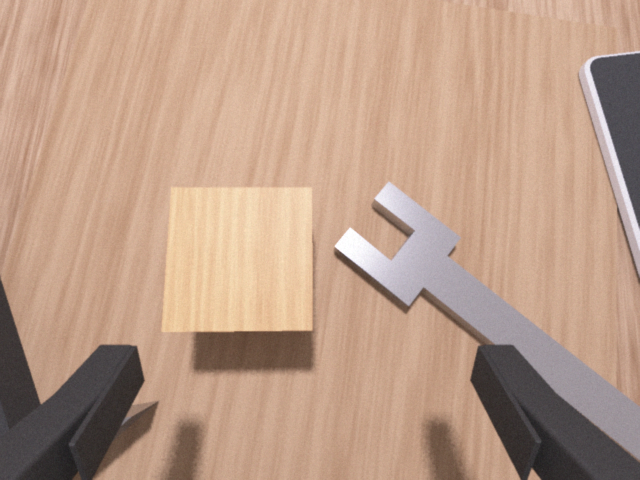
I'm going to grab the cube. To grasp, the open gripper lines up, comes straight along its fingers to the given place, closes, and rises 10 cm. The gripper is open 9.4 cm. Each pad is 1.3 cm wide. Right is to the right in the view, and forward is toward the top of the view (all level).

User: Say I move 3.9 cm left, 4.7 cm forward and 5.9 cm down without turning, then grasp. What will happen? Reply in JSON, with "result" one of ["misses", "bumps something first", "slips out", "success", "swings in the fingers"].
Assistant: {"result": "success"}

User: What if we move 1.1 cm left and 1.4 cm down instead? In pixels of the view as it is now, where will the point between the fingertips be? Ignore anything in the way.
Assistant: (275, 357)

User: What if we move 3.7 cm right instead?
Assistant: (440, 362)
